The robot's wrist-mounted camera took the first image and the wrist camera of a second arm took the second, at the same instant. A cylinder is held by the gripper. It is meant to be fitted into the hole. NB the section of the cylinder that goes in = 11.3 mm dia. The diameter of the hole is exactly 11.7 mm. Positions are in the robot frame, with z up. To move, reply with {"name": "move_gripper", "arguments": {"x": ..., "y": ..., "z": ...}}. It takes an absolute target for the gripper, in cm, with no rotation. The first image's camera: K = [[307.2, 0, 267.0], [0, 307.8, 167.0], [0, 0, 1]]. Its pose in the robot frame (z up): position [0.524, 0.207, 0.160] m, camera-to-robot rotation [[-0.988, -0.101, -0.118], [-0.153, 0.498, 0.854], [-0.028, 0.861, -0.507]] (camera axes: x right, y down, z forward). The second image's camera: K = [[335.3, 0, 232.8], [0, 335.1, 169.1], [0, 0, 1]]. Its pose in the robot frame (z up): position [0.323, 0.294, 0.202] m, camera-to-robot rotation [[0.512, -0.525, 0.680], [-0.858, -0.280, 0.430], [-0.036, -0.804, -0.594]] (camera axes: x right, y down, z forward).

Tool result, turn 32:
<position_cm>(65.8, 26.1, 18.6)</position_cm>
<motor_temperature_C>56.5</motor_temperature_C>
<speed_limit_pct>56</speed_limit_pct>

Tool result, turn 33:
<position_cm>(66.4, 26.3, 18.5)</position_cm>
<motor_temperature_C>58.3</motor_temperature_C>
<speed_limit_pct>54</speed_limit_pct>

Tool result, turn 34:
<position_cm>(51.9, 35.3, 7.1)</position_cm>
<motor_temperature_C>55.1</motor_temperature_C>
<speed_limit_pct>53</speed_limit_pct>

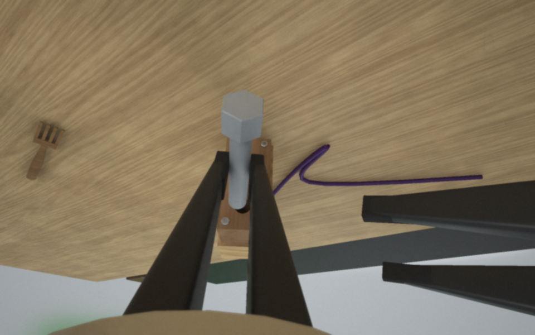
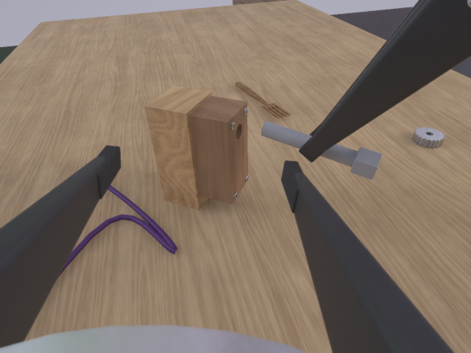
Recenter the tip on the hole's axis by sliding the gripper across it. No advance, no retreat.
{"name": "move_gripper", "arguments": {"x": 51.7, "y": 35.3, "z": 6.6}}
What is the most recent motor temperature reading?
55.1 C
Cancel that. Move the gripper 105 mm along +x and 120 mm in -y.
{"name": "move_gripper", "arguments": {"x": 62.4, "y": 23.3, "z": 7.1}}
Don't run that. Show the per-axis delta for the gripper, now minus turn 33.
(-14.5, 9.0, -11.4)
